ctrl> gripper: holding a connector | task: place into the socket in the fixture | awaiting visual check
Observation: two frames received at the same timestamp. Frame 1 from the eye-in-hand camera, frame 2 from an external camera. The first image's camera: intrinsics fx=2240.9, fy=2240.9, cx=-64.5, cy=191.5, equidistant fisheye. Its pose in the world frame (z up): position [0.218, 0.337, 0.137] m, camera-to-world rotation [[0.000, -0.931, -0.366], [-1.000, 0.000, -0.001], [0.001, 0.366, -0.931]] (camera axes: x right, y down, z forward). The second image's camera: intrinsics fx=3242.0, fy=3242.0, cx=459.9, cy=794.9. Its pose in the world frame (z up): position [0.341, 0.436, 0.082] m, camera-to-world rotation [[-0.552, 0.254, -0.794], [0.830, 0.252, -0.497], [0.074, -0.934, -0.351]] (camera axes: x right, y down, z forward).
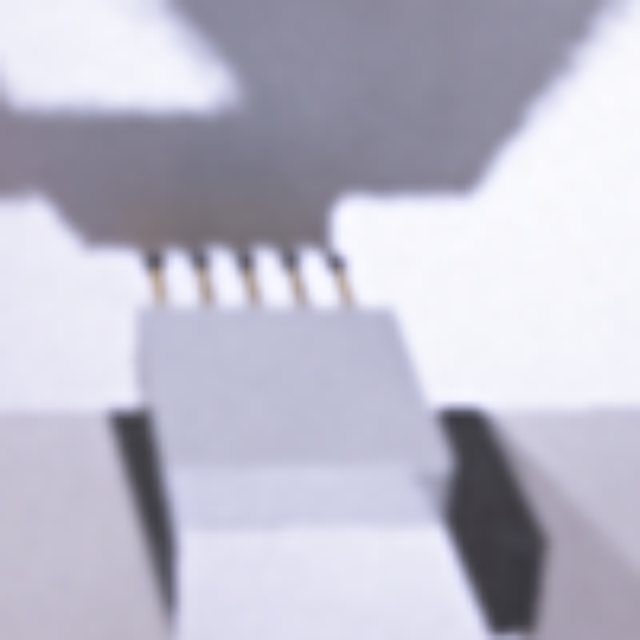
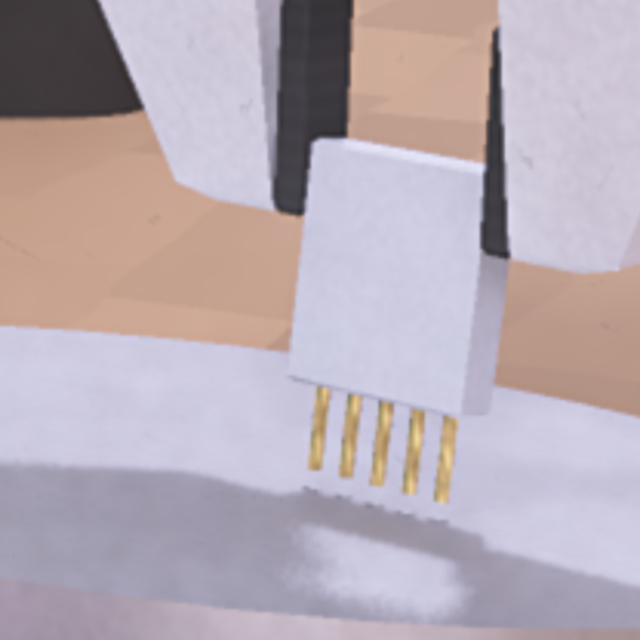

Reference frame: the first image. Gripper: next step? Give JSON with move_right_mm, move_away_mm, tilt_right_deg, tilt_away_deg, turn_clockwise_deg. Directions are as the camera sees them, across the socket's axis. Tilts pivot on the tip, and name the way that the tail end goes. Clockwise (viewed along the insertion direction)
{"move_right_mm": 0.0, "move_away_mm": 0.0, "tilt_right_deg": 0, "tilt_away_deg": 0, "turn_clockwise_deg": 0}

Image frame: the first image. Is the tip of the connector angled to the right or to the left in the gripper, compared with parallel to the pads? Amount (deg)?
0°
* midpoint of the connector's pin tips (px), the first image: (249, 276)
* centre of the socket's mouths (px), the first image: (246, 265)
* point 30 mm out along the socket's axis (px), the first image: (327, 594)
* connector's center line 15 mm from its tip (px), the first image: (287, 425)
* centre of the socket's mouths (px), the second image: (374, 504)
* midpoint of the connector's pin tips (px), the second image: (376, 485)
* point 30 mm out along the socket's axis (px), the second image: (430, 40)
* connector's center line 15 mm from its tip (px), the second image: (404, 257)
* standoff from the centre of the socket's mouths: 1.3 mm
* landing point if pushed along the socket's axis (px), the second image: (374, 504)
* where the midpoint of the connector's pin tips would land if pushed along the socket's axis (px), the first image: (246, 265)
